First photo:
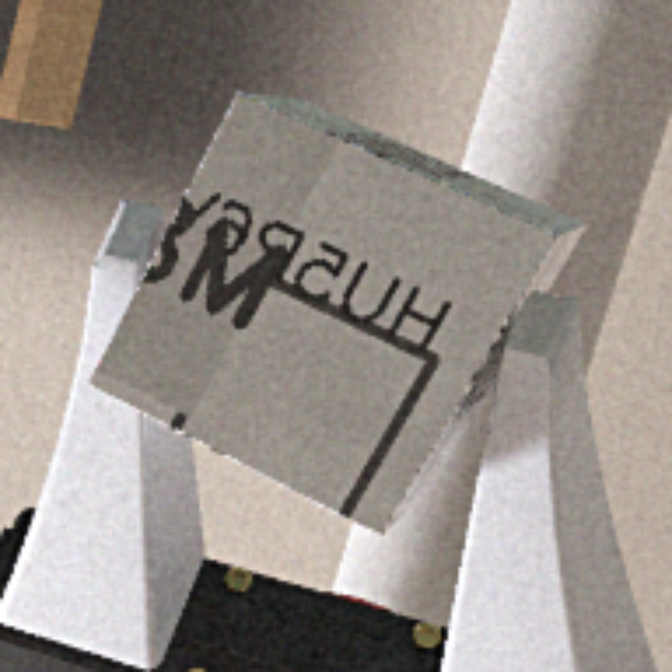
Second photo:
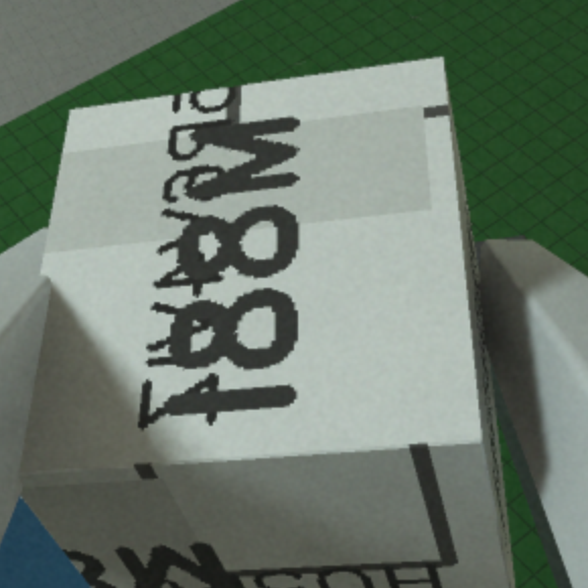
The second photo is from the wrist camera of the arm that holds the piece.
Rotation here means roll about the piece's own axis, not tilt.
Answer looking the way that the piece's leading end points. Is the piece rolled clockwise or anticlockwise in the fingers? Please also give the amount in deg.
anticlockwise, 13°
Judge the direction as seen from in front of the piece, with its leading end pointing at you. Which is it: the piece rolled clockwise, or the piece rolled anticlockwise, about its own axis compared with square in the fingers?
clockwise
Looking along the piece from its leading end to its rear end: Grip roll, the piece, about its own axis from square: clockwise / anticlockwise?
clockwise
